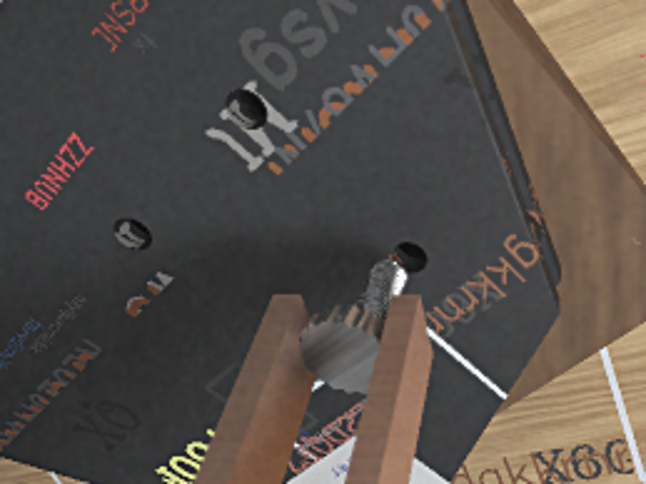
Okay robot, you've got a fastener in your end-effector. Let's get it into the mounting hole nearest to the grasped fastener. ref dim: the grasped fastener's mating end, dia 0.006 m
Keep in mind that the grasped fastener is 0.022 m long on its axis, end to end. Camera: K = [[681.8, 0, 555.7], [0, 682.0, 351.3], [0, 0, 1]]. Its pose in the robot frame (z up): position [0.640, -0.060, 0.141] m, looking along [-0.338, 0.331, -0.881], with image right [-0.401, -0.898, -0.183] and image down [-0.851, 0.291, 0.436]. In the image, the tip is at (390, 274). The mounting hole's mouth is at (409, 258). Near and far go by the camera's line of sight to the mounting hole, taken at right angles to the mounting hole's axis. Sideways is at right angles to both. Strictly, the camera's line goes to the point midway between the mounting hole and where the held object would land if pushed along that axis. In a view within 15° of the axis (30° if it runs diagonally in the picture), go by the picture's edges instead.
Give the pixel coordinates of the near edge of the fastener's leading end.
(394, 261)
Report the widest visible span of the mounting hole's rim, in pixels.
37 px
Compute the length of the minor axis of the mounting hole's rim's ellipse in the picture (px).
30 px
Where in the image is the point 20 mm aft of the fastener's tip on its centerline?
(349, 351)
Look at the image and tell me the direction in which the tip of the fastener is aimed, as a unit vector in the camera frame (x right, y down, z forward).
[0.12, -0.66, 0.74]
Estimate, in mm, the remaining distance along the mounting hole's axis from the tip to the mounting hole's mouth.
7 mm
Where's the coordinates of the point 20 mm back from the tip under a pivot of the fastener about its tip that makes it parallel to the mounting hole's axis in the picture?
(362, 345)
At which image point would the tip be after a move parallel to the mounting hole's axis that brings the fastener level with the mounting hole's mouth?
(398, 253)
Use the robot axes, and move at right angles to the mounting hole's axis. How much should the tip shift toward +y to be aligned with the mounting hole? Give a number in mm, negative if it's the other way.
-1
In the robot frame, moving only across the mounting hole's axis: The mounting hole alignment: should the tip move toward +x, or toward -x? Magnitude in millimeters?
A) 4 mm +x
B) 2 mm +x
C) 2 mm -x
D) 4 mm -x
C
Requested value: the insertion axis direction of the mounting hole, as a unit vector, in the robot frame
[0.25, 0.07, -0.96]
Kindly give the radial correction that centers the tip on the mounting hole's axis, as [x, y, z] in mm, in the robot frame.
[-1.6, -1.4, -0.5]
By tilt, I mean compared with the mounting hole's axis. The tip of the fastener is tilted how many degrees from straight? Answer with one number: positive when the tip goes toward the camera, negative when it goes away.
+6°
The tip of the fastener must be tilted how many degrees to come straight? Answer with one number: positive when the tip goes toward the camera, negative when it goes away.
-6°
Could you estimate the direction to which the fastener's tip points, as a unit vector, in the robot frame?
[0.26, -0.05, -0.96]
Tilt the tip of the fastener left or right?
Left
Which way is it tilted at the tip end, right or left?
right
